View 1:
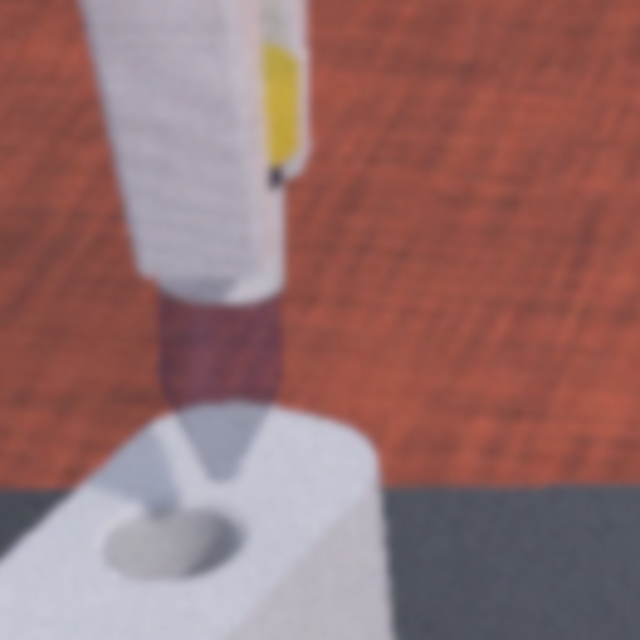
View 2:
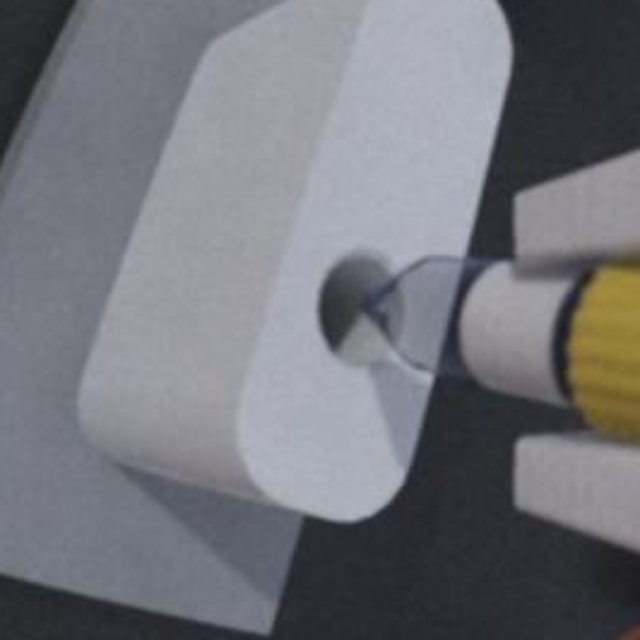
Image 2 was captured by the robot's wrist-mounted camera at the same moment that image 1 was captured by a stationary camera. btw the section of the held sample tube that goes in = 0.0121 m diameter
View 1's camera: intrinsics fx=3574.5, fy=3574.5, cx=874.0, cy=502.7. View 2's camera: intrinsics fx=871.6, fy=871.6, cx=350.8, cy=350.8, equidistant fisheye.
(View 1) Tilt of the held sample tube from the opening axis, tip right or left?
left

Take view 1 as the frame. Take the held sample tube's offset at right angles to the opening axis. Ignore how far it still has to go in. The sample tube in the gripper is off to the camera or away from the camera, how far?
To the camera, 1.9 mm.

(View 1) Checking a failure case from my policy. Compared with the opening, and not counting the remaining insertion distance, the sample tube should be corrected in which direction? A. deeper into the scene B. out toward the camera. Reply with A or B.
A

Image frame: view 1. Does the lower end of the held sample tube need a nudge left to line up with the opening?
yes

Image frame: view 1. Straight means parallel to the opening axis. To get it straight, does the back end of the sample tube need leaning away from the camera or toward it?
Toward the camera
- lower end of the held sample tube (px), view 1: (221, 476)
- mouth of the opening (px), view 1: (171, 538)
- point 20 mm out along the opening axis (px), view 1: (149, 371)
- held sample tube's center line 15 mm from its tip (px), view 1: (221, 340)
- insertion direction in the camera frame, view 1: [0.00, 0.83, 0.56]
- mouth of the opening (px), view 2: (367, 311)
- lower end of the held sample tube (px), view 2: (372, 303)
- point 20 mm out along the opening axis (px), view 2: (487, 305)
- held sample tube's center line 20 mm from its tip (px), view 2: (496, 323)
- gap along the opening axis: 8.0 mm
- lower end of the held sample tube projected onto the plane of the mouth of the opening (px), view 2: (329, 306)
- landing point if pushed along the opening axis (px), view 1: (228, 541)

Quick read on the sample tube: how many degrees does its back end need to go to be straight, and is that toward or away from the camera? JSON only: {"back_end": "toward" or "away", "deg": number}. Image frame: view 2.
{"back_end": "away", "deg": 5}

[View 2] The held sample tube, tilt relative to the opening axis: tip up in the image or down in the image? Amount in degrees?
up, 8 degrees

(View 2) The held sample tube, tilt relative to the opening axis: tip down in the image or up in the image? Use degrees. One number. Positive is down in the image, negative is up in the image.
-8
